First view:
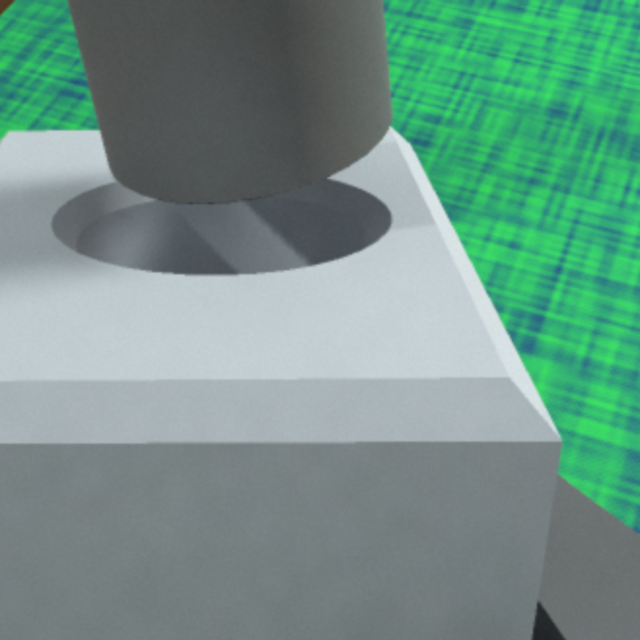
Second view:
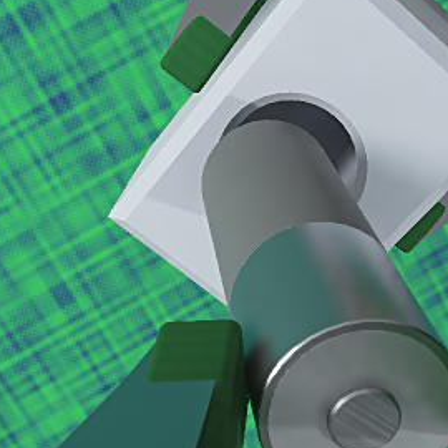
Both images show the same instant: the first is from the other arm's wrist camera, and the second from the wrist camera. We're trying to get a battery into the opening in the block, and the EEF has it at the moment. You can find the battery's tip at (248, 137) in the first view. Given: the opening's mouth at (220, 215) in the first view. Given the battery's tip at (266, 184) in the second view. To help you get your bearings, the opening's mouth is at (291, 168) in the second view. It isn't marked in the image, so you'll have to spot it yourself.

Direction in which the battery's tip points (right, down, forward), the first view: [0.19, 0.76, 0.62]

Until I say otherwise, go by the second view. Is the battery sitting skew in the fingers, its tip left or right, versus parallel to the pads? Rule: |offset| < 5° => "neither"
Left

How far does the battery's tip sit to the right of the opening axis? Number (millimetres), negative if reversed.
-3
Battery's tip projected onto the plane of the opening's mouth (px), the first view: (248, 202)
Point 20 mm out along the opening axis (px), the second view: (280, 215)

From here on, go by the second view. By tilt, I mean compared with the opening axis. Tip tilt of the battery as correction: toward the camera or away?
As correction, the tip should be tilted 5° toward the camera.

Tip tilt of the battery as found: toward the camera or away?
As found, the tip is tilted 5° away from the camera.
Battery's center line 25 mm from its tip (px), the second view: (291, 243)
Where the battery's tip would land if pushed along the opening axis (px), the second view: (269, 173)

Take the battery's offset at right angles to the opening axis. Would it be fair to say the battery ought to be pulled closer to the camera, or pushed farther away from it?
pulled

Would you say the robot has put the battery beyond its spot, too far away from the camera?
Yes

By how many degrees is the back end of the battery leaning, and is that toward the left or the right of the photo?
13°, toward the right.

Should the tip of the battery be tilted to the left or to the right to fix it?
The tip should be tilted to the right.
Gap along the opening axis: 5 mm
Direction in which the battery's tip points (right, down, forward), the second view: [-0.18, -0.47, 0.86]
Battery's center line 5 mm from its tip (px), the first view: (237, 71)

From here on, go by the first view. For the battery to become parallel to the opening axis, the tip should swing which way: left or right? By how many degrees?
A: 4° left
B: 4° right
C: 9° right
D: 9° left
D

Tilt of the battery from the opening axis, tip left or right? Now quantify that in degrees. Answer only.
9° right
